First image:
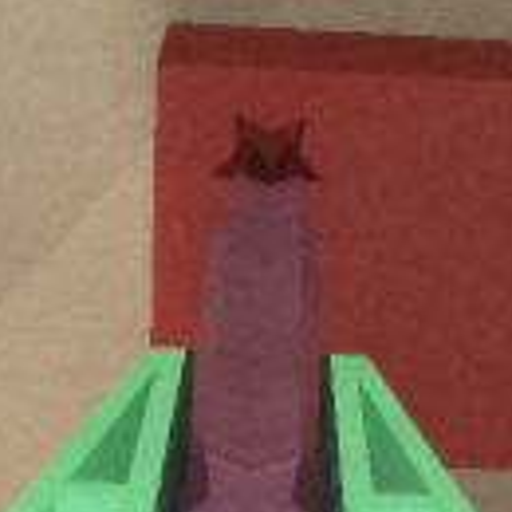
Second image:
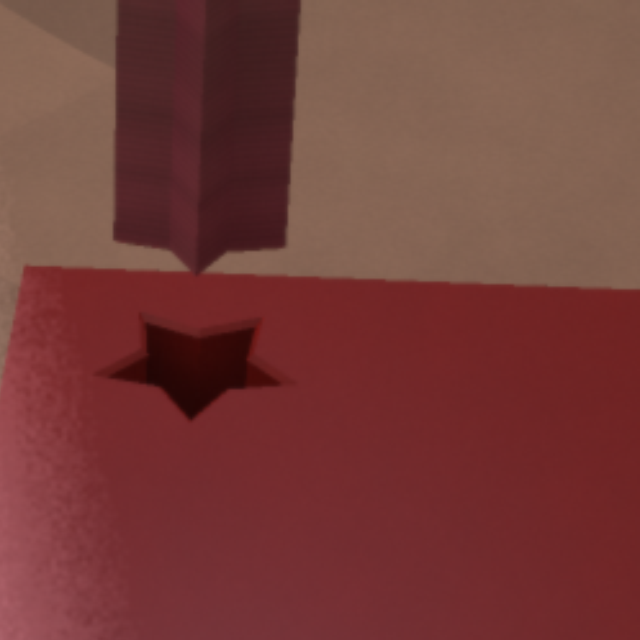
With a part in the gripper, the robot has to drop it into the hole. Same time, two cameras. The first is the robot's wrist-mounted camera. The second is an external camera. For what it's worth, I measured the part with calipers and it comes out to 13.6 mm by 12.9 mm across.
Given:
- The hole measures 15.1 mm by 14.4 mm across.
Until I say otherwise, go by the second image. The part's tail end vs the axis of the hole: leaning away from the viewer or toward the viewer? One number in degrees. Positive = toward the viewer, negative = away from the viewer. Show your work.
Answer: Tip at (200, 232)
10 mm back along its center line: (205, 120)
If it were straight, that would be at (205, 120)
The difference has a component of 0.0 px away from the viewer
At about 6.32 px/mm, that's 0.0 / 6.32 = 0.0 mm
Its tail end leans asin(0.0 / 10) = 0° that way
Answer: 0
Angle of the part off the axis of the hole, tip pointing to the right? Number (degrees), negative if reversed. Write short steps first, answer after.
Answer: Tip at (200, 232)
10 mm back along its center line: (205, 120)
If it were straight, that would be at (205, 120)
The difference has a component of 0.0 px to the right
At about 12.97 px/mm, that's 0.0 / 12.97 = 0.0 mm
Its tail end leans asin(0.0 / 10) = 0° that way
Answer: 0
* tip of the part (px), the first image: (266, 212)
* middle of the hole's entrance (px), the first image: (268, 162)
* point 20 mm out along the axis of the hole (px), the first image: (264, 230)
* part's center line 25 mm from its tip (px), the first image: (260, 316)
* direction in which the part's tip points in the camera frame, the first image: [-0.03, -0.35, 0.94]
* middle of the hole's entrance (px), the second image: (196, 361)
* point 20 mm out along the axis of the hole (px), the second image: (204, 147)
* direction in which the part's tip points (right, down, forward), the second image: [0.04, 0.75, 0.66]
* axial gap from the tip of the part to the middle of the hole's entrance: 13.0 mm
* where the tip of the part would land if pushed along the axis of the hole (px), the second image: (195, 368)
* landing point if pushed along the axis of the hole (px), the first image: (268, 169)
